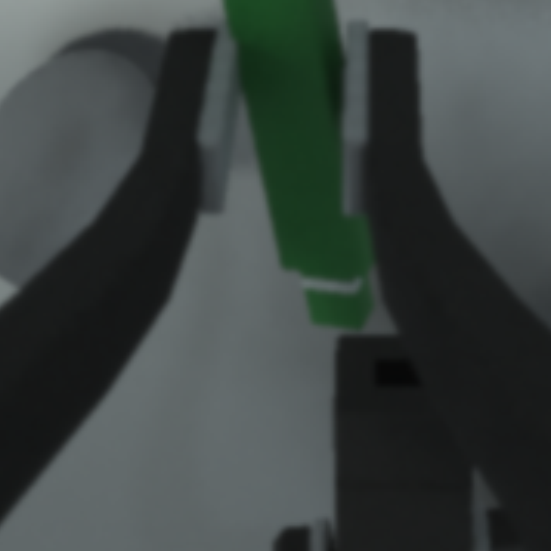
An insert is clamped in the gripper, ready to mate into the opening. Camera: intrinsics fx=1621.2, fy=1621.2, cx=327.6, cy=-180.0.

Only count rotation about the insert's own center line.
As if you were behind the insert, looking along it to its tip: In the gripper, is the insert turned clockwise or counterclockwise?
Clockwise

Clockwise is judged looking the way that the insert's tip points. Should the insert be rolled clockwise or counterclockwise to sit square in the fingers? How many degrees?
Counterclockwise, 20°

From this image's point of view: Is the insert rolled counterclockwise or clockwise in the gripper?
Clockwise

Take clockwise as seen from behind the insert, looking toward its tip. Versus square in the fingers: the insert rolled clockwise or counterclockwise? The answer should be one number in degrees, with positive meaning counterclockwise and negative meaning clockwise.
-20
